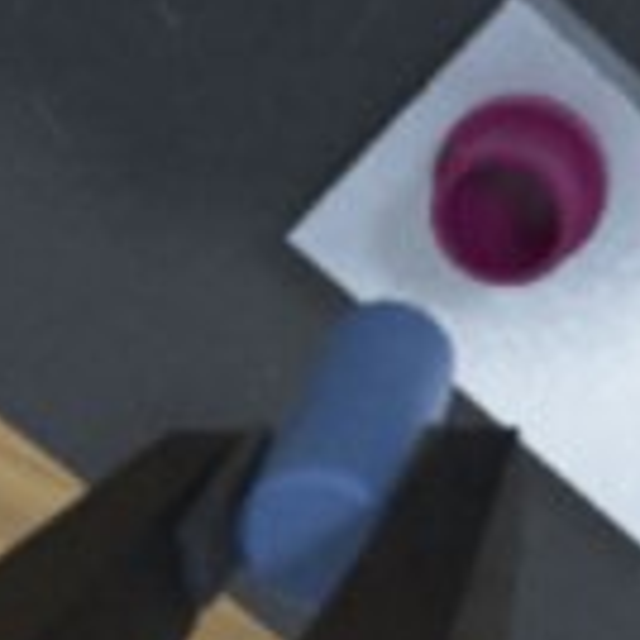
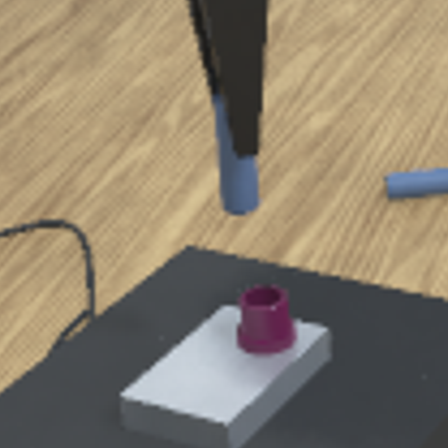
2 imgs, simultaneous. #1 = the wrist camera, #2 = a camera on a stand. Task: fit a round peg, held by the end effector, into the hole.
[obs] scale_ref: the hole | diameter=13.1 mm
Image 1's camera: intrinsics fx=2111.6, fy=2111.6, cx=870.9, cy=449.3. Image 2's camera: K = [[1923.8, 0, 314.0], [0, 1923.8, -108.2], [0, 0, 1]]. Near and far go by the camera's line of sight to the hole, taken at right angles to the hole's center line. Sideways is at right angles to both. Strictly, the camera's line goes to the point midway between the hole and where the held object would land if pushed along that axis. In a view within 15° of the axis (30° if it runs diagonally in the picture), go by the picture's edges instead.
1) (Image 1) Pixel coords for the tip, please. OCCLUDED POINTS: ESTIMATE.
x=391, y=357

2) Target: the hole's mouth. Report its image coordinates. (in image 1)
x=501, y=220

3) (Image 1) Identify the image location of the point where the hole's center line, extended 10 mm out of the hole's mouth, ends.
x=485, y=250

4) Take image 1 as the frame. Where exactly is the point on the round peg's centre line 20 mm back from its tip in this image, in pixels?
x=357, y=441

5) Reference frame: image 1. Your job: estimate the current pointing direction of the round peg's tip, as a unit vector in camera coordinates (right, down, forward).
[-0.06, -0.41, 0.91]

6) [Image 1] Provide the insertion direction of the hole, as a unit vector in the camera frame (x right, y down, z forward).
[0.01, -0.42, 0.91]

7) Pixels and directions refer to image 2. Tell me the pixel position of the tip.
x=240, y=206

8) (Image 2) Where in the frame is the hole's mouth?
x=263, y=296

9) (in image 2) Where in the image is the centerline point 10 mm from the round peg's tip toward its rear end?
x=238, y=179

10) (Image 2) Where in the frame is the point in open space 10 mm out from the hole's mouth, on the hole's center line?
x=260, y=269

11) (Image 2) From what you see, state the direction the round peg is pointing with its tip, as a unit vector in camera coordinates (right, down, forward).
[0.05, 0.94, 0.35]

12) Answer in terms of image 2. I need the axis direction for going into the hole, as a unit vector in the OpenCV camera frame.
[0.07, 0.95, 0.29]

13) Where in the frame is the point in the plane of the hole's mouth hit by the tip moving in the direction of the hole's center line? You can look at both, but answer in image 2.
x=248, y=291

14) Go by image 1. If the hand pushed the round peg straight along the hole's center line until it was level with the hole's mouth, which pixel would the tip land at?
x=452, y=251

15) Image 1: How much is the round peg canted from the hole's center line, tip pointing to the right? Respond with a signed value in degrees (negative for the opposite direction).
-3

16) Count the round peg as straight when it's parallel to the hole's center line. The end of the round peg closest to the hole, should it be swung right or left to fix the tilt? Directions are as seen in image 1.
It should be swung right.

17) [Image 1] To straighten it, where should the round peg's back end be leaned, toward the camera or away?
It should be leaned away from the camera.

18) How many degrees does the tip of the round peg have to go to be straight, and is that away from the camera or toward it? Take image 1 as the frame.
3°, toward the camera

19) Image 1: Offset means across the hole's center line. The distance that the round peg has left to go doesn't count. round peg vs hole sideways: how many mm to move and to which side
3 mm, right

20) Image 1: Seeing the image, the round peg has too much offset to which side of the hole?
The left

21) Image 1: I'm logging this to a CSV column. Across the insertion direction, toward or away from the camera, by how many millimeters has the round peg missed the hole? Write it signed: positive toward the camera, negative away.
-6

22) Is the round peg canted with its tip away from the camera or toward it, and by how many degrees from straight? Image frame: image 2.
Tip away from the camera, 4°

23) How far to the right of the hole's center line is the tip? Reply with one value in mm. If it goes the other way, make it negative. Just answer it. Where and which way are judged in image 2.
-5

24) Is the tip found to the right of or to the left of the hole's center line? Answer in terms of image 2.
Left
